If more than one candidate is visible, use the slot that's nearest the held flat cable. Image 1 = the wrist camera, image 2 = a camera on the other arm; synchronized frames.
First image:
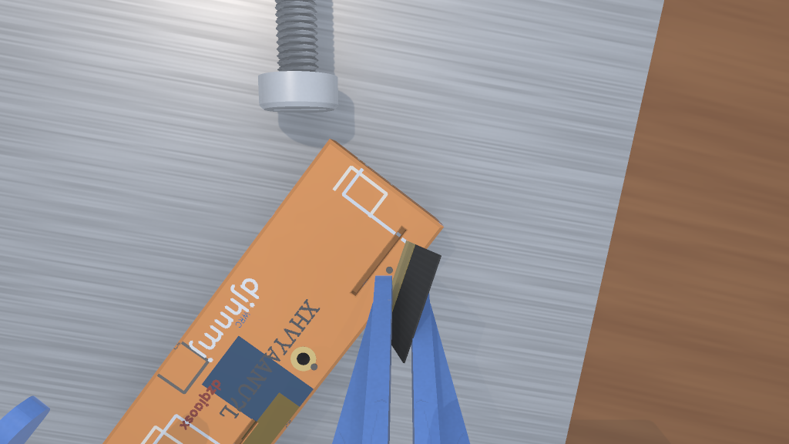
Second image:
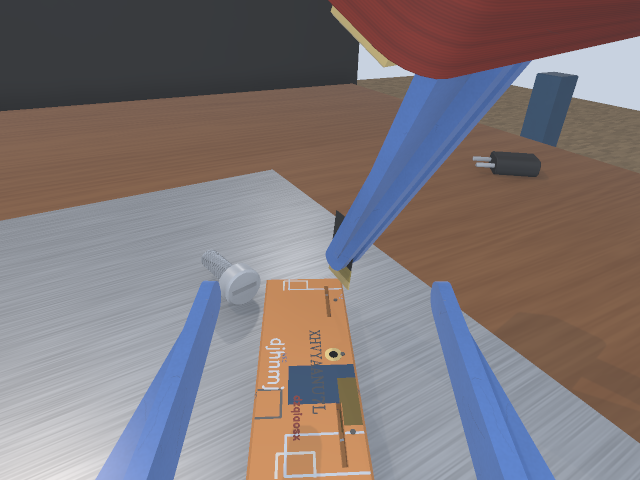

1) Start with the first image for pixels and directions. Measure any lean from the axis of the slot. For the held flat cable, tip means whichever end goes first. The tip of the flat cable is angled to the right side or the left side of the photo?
It is angled to the left side.
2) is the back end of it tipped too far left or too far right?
right
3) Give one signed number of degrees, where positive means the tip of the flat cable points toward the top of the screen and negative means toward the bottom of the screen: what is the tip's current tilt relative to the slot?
-4
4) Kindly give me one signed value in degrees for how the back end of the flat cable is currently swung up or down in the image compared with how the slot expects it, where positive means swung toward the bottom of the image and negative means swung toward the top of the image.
-4°
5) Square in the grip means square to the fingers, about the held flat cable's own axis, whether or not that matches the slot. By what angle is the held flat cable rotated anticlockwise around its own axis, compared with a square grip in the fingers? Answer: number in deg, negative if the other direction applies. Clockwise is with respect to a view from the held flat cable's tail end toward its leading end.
-19
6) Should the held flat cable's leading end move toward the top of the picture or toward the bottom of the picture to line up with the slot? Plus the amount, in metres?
Up, 0.0029 m
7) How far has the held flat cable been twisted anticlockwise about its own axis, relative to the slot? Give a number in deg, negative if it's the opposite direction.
18
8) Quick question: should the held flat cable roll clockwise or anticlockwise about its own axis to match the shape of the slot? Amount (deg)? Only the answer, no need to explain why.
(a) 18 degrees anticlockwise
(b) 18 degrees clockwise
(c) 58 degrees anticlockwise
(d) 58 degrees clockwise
b
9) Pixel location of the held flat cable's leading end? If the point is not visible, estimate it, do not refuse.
[392, 282]
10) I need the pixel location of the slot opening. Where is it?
[378, 261]
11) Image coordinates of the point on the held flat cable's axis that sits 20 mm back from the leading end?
[409, 297]
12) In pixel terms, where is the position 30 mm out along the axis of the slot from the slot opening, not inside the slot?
[377, 287]
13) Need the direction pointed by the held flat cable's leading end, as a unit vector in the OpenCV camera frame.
[-0.19, -0.06, 0.98]
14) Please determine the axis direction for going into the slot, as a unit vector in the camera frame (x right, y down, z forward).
[-0.02, -0.12, 0.99]
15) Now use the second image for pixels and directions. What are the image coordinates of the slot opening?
[327, 300]
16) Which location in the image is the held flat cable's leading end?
[338, 278]
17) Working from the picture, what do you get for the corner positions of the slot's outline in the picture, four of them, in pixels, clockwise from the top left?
[324, 285], [327, 285], [331, 316], [327, 316]
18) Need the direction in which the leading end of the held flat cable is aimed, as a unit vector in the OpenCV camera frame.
[-0.11, 0.93, 0.36]
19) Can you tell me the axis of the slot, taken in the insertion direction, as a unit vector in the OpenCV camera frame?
[-0.01, 0.86, 0.51]
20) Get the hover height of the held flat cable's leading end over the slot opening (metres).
0.0135 m
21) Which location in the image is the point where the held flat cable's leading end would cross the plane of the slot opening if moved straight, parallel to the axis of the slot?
[337, 299]
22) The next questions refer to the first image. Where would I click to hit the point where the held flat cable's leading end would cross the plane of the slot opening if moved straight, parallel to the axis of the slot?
[392, 271]
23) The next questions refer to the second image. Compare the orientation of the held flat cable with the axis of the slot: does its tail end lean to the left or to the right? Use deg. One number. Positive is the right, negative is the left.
5
